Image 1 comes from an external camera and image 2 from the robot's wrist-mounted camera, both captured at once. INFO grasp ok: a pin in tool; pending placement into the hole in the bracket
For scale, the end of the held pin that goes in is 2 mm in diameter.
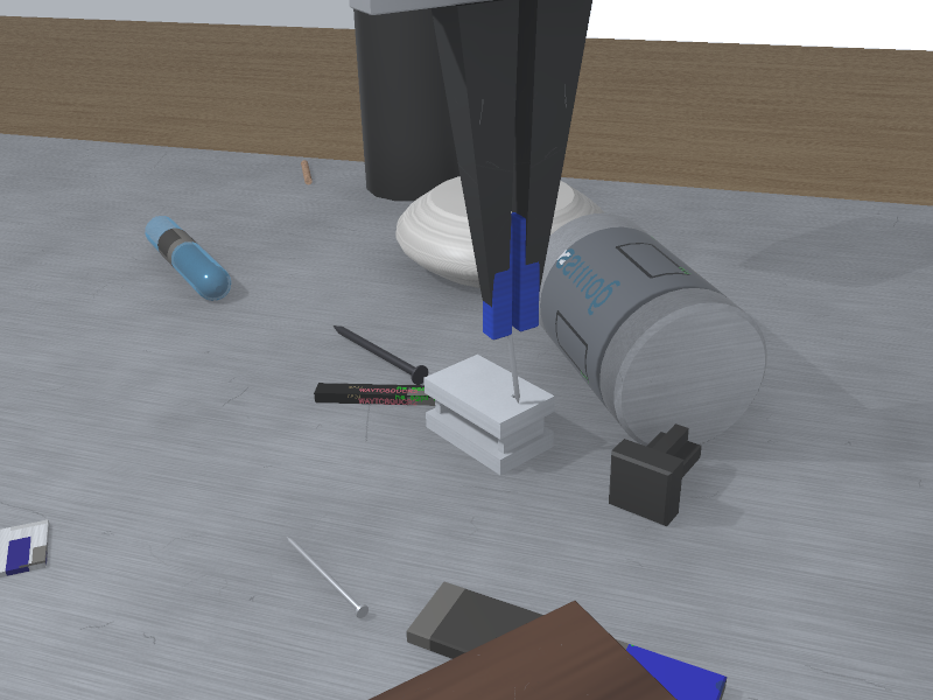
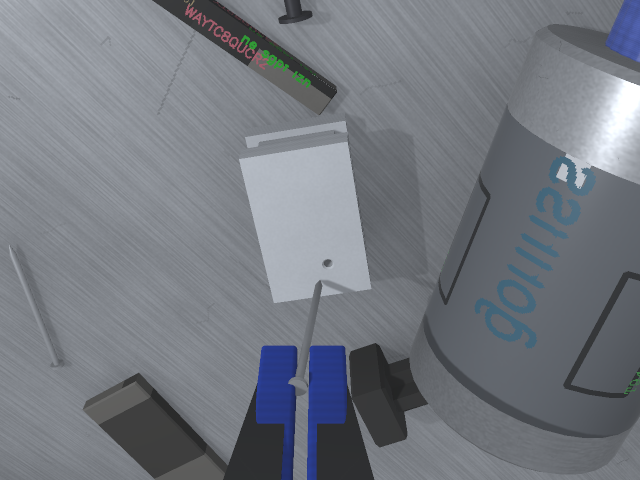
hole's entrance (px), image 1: [516, 395]
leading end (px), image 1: [518, 403]
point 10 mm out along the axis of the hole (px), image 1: [516, 372]
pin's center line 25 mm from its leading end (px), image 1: [511, 345]
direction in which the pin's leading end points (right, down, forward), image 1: [0.13, 0.86, 0.50]
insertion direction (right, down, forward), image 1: [0.02, 0.88, 0.48]
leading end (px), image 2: [319, 280]
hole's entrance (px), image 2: [328, 264]
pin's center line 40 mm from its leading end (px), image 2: [301, 368]
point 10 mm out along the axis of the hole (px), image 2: [328, 283]
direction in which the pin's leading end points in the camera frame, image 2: [0.10, -0.43, 0.90]
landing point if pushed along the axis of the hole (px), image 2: [319, 279]
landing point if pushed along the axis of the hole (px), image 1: [518, 403]
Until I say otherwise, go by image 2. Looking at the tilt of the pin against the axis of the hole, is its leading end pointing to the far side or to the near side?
far side
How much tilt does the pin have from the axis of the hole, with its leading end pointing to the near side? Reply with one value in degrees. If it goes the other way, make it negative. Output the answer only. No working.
-2
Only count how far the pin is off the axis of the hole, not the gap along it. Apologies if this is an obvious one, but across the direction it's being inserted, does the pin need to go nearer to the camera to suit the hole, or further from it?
nearer
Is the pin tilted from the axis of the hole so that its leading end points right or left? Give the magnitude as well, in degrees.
right, 6°
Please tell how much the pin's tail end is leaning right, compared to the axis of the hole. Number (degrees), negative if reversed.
-6
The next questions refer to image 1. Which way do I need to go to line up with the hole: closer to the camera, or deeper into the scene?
Deeper into the scene.
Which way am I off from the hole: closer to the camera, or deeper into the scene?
Closer to the camera.
